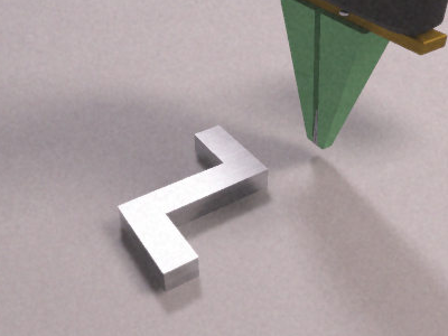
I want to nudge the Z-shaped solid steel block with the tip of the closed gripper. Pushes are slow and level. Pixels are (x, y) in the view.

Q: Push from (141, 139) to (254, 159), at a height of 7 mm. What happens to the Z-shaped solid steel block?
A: It slides, and turns clockwise by about 30° (seen from above).
